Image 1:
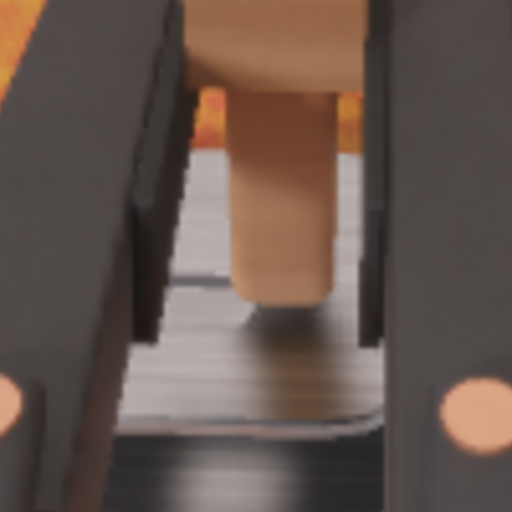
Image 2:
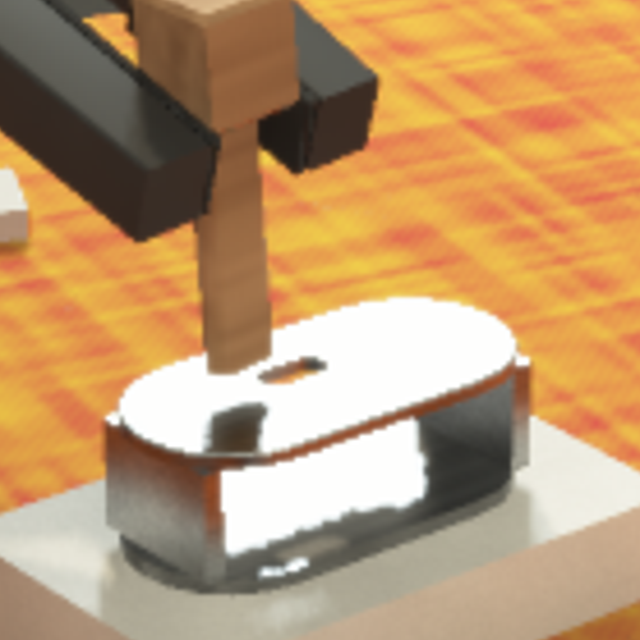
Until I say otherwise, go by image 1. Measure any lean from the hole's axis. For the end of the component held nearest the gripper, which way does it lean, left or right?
right
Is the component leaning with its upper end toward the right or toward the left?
Its upper end is leaning toward the right.
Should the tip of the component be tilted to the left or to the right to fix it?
The tip should be tilted to the right.
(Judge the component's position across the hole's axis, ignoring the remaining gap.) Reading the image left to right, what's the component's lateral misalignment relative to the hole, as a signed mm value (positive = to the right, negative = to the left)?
+8.0 mm
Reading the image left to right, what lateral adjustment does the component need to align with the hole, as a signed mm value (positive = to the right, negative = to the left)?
-8.0 mm
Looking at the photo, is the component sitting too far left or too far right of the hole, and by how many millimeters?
Too far right, 8.0 mm
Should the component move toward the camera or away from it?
away
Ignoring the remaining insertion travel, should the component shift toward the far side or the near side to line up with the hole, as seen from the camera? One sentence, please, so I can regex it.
It should shift toward the far side.
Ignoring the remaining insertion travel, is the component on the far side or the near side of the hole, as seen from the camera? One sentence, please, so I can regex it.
It is on the near side.
